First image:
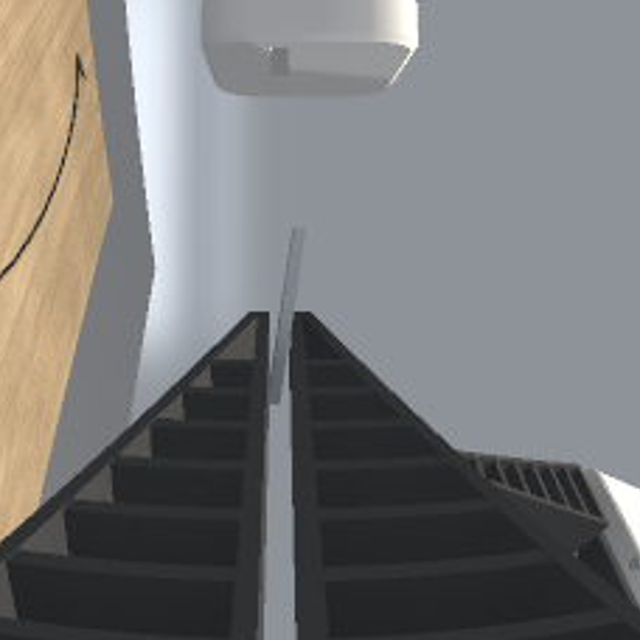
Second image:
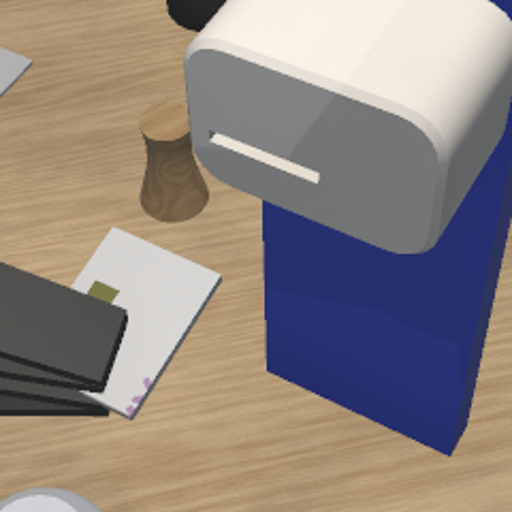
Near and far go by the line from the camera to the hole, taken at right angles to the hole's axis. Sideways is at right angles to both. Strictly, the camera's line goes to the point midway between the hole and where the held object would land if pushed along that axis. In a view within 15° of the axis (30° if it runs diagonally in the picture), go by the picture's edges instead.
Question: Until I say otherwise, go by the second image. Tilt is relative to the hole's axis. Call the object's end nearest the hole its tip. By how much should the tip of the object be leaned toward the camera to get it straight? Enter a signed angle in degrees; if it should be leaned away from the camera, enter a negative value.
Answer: -7.6°
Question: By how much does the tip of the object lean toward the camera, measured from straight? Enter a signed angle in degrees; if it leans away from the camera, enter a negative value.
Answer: 7.6°
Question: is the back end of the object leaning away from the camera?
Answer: yes
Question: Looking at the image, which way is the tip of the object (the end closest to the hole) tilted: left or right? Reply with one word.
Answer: left
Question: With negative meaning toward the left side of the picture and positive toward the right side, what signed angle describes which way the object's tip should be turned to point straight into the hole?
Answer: +3.5°
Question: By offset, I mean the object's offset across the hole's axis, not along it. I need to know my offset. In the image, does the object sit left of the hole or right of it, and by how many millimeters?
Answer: Left of it, 3.5 mm
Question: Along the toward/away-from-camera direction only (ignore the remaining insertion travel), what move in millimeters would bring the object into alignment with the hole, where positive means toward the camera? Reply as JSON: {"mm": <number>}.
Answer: {"mm": -2.4}
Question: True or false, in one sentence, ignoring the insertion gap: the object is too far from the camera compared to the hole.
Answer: False, it is not too far from the camera.
